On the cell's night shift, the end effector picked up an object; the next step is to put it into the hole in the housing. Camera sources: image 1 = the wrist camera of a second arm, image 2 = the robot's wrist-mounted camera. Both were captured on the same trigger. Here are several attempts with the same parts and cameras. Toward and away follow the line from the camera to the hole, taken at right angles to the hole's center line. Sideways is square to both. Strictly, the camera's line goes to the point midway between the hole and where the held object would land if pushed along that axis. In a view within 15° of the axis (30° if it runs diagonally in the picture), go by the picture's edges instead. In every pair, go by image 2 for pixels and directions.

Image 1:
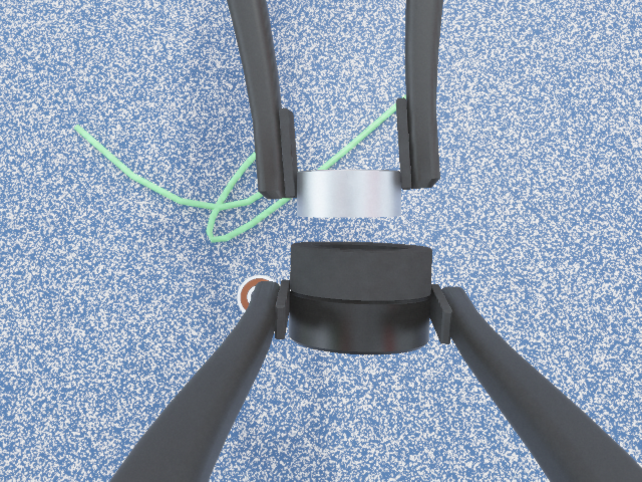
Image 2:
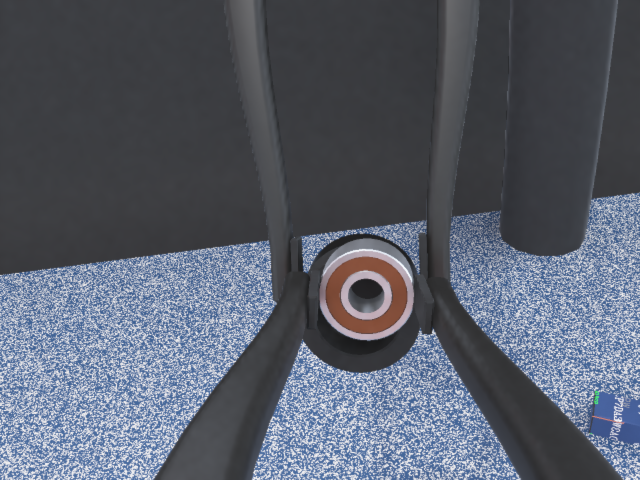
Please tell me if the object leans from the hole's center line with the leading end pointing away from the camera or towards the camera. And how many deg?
Away, 1°
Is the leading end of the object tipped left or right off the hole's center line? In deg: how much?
Left, 2°
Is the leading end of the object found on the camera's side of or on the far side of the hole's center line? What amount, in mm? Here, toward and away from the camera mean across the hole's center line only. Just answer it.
Camera's side, 13 mm
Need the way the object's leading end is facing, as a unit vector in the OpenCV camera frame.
[0.10, -0.26, 0.96]

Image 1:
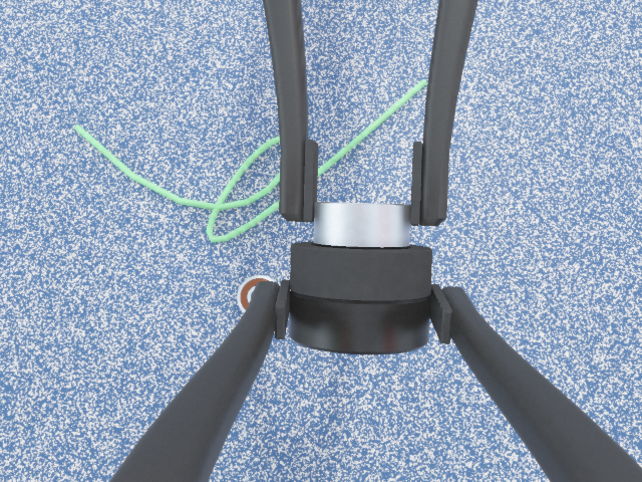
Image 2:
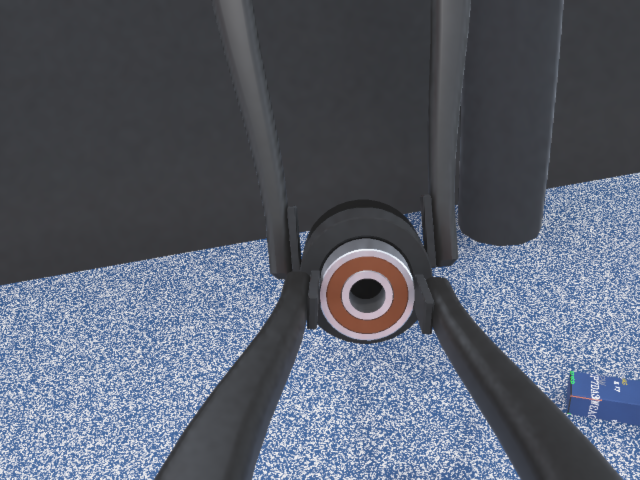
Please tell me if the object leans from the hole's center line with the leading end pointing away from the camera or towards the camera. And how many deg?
0°
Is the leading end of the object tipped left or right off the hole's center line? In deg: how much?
0°
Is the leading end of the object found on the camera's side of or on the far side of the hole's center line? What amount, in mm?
0 mm
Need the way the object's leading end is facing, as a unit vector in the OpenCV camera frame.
[0.03, -0.25, 0.97]

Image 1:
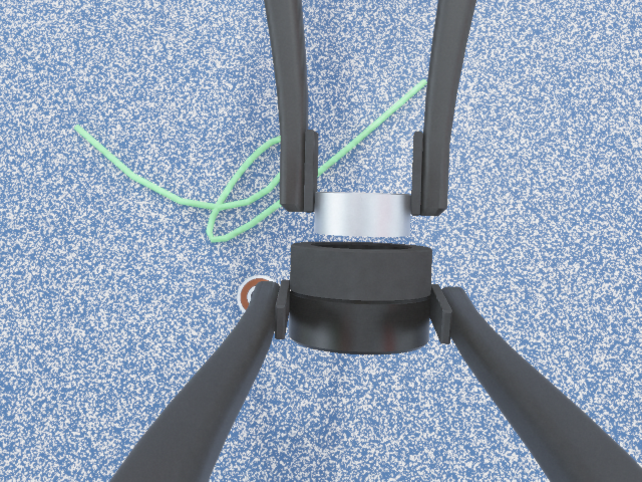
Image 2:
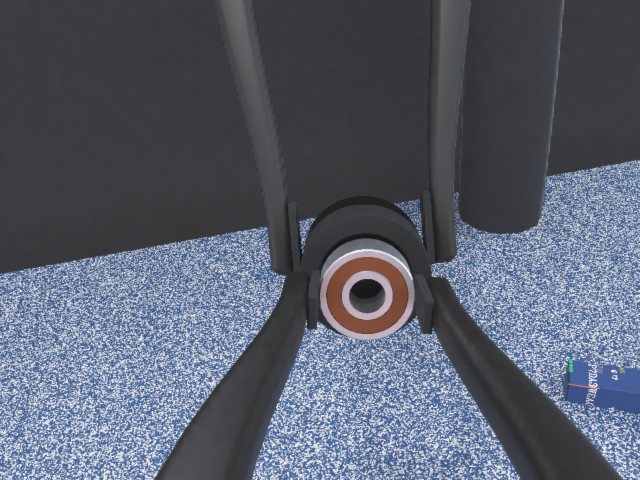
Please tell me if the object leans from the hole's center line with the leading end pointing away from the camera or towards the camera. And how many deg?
0°
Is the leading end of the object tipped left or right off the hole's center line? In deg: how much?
0°
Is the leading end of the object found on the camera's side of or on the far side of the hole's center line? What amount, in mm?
0 mm
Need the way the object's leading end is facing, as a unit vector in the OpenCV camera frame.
[0.03, -0.27, 0.96]

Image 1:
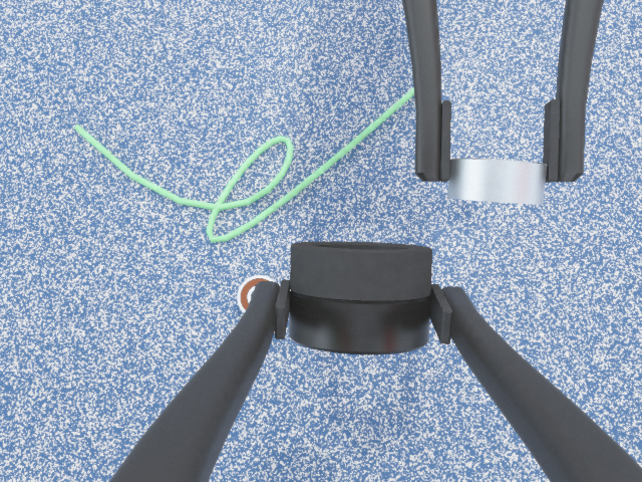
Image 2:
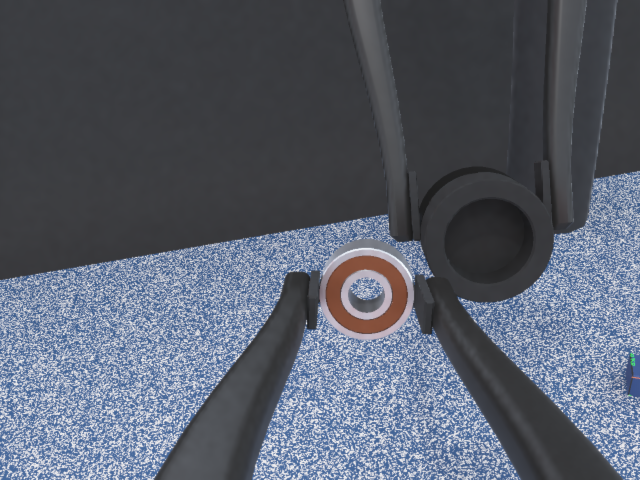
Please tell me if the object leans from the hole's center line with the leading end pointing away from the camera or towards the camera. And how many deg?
Away, 2°
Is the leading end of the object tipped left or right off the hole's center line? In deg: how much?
Right, 2°
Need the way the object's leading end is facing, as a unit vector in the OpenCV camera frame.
[0.09, -0.23, 0.97]
